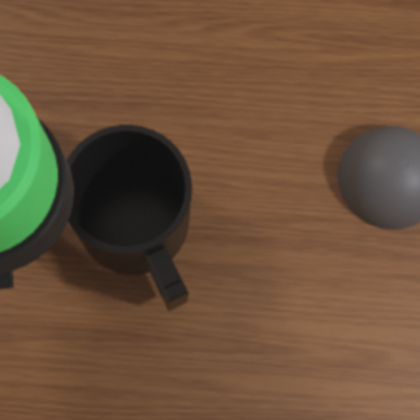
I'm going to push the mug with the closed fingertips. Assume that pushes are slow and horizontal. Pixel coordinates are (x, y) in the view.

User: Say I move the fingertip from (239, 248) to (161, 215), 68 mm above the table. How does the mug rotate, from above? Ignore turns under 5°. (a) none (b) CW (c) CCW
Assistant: a
